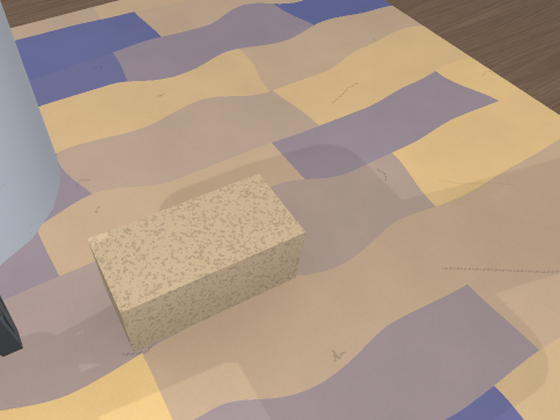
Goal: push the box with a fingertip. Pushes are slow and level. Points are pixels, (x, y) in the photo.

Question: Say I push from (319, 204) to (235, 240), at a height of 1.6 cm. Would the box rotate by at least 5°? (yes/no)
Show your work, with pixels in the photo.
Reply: In the photo, it goes mostly left.
The center of mass is at (198, 259).
The push's line passes through the center of mass.
Pushing left, through the center of mass, slides it with almost no turn.
Answer: no
